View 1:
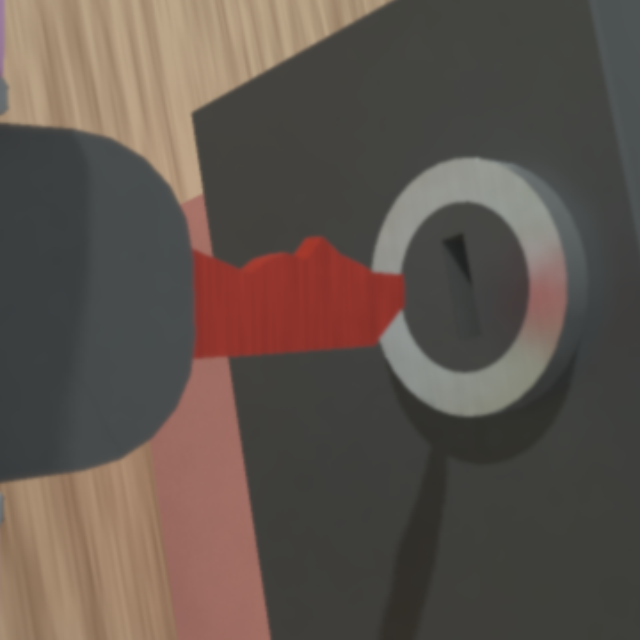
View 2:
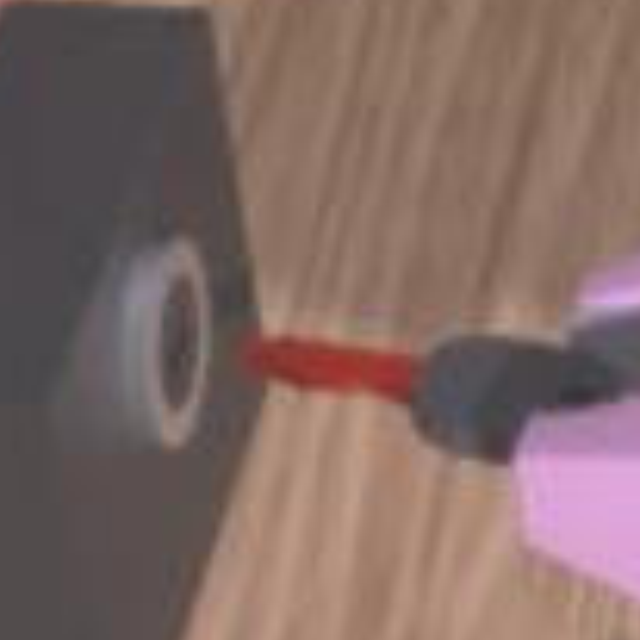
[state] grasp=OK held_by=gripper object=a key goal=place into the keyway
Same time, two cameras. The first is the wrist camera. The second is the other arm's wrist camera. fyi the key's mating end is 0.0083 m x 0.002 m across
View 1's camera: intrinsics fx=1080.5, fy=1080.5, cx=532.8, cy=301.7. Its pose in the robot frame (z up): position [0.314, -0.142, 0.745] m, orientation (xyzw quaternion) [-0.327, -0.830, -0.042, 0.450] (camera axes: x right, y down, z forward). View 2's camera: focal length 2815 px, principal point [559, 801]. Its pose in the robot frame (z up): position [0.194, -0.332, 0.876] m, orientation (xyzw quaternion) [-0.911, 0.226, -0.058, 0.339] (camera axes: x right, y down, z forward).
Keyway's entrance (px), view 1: [461, 287]
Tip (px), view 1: [395, 290]
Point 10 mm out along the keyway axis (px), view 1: [374, 287]
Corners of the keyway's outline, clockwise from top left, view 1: [441, 240], [463, 232], [482, 335], [460, 341]
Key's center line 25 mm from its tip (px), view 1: [80, 300]
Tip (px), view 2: [243, 357]
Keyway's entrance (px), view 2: [179, 344]
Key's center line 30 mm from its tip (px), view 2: [532, 403]
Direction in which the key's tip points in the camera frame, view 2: [-0.98, -0.17, 0.05]
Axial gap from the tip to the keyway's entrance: 6.7 mm
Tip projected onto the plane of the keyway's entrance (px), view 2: [180, 352]
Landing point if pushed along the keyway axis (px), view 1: [452, 290]

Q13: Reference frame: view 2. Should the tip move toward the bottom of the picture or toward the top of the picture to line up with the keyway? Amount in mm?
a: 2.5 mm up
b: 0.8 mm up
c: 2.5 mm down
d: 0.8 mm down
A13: b

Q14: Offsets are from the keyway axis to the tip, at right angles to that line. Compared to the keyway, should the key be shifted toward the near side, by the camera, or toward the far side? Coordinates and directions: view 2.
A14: Toward the near side, 0.7 mm.

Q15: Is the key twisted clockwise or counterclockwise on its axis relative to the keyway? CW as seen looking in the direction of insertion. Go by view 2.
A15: Clockwise

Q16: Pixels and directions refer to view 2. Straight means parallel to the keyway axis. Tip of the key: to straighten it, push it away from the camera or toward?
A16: Away

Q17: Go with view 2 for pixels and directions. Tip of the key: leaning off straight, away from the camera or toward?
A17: Toward

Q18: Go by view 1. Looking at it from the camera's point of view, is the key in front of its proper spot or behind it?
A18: behind

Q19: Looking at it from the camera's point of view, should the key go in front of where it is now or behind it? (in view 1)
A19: front
